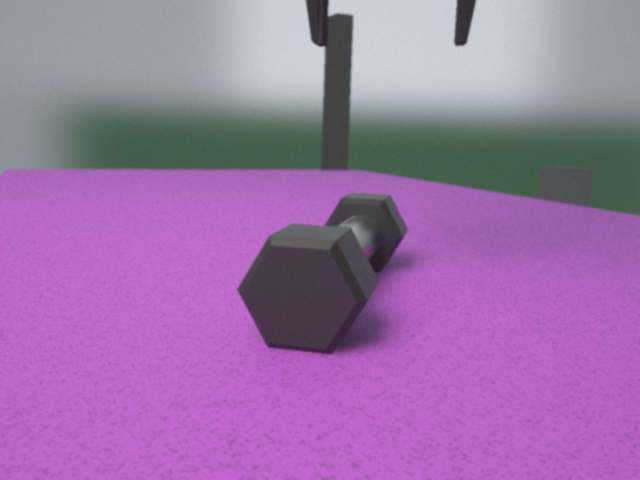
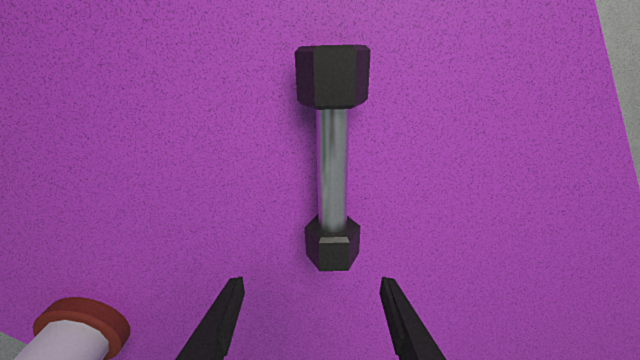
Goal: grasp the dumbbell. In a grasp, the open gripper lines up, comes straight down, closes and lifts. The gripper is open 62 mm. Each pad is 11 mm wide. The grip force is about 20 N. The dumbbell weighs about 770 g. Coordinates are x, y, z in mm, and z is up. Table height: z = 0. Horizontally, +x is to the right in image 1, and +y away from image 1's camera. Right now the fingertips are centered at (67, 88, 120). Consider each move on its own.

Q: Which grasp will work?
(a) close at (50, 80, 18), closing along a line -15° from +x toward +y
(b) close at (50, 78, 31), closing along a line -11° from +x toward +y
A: (a)

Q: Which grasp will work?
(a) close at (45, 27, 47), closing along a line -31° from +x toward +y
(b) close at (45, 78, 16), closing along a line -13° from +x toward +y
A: (b)

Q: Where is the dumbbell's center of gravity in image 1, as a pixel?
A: (344, 252)

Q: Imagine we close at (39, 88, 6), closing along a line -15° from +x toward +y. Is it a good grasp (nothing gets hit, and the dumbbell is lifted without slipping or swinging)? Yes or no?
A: Yes

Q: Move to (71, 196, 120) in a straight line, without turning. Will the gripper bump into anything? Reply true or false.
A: false

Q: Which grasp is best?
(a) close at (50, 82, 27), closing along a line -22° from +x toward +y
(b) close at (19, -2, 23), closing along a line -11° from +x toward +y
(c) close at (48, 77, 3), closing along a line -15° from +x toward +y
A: (c)
